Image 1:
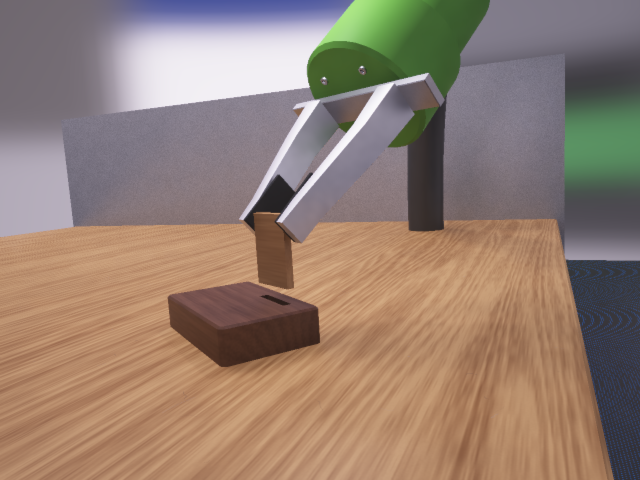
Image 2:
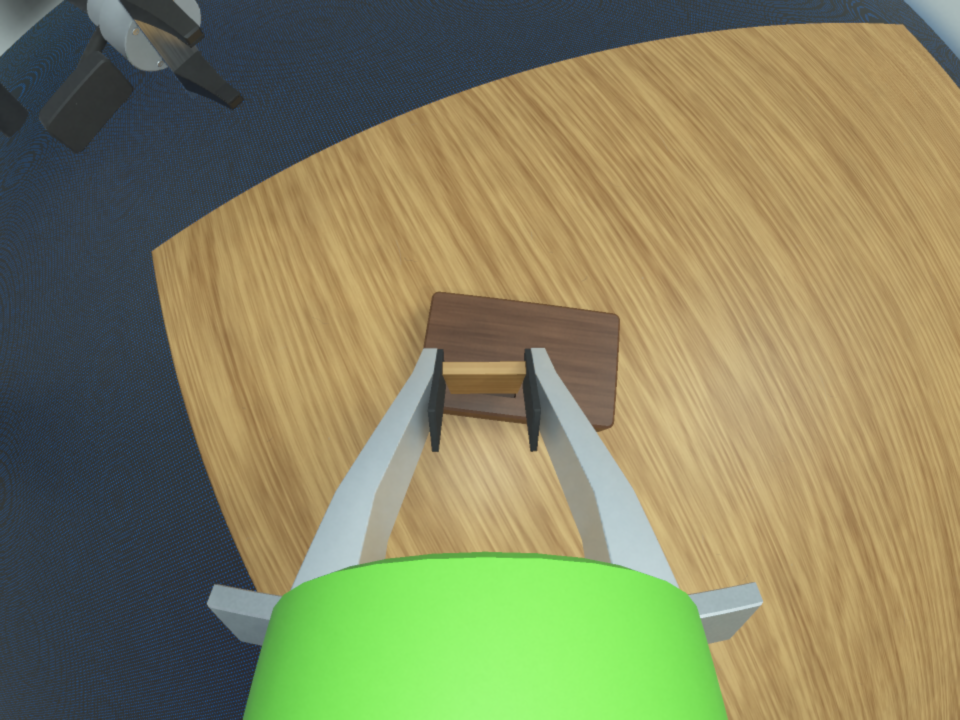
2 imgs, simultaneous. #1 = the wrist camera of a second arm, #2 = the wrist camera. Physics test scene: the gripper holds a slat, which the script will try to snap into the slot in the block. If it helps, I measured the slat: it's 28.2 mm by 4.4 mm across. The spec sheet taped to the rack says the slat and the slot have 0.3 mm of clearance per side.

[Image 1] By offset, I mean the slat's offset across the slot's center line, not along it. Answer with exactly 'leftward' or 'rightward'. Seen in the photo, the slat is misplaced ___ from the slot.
rightward

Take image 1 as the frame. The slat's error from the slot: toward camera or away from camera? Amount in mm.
Away from camera, 1 mm.
